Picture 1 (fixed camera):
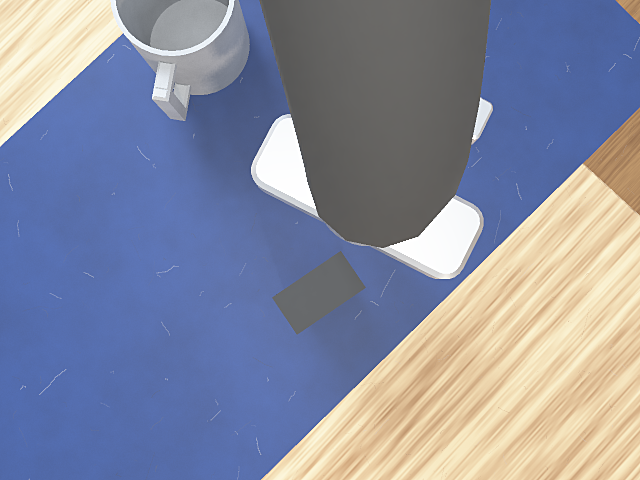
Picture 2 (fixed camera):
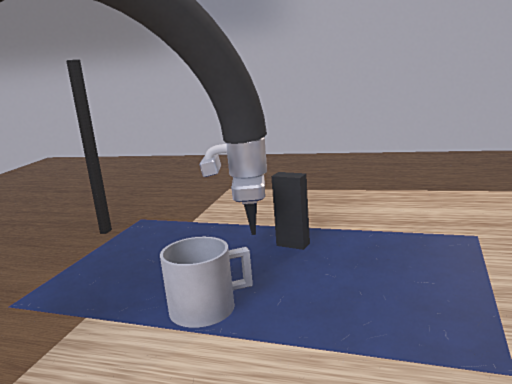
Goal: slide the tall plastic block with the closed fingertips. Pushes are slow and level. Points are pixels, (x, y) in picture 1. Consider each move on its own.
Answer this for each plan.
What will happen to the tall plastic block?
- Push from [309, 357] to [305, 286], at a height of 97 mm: It starts to tip over.
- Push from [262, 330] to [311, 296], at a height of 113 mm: It starts to tip over.
